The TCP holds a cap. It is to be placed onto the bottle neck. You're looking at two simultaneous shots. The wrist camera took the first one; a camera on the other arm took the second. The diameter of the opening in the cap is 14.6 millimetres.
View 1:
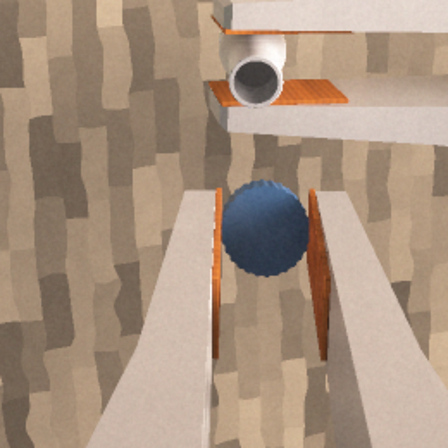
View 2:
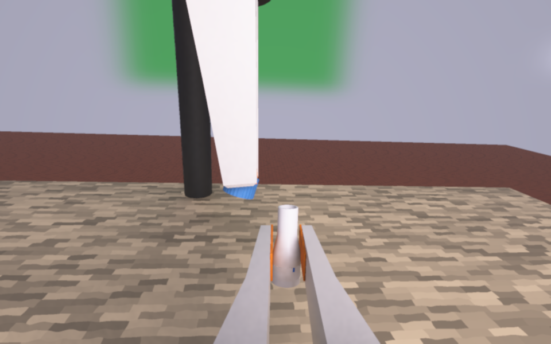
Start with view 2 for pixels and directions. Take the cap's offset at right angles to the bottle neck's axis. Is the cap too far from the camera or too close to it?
Too close to the camera, by 1.7 mm.
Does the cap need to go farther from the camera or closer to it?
Farther from the camera, by 1.7 mm.
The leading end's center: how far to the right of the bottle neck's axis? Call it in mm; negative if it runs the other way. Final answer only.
-30.9
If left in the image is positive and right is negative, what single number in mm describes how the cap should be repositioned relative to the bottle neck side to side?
-30.9 mm
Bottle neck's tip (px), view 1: [255, 82]
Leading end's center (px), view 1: [262, 222]
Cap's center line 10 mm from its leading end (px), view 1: [265, 229]
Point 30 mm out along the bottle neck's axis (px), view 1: [260, 122]
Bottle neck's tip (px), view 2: [288, 206]
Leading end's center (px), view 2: [238, 193]
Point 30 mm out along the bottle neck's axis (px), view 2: [289, 158]
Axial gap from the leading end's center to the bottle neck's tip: 8.0 mm
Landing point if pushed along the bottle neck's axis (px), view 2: [238, 206]
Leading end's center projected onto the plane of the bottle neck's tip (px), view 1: [261, 208]
